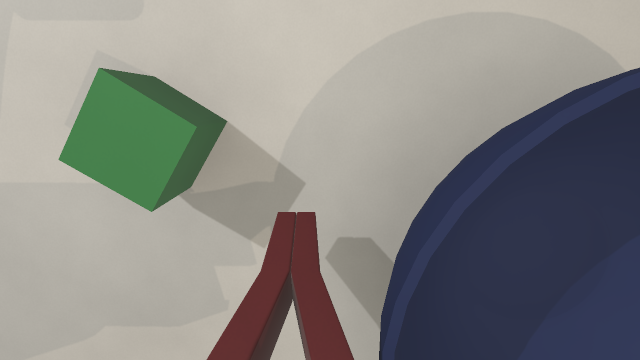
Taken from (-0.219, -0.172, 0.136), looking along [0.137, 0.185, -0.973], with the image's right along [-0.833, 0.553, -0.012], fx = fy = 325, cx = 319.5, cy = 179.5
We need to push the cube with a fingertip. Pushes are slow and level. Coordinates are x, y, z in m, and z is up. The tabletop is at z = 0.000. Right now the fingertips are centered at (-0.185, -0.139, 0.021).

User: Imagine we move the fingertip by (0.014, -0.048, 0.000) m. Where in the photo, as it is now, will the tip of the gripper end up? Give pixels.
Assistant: (188, 143)

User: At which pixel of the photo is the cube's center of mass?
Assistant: (153, 138)

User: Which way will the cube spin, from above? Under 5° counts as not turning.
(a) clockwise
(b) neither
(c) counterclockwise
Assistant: c
